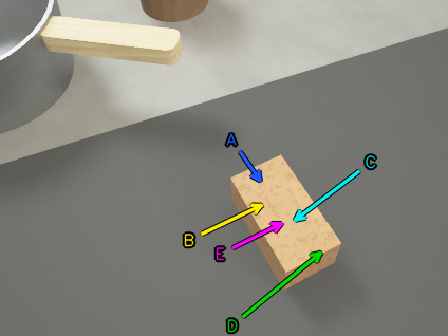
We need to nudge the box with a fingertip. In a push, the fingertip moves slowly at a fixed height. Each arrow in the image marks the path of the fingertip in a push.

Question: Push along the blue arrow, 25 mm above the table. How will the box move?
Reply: It slides along with almost no turn.
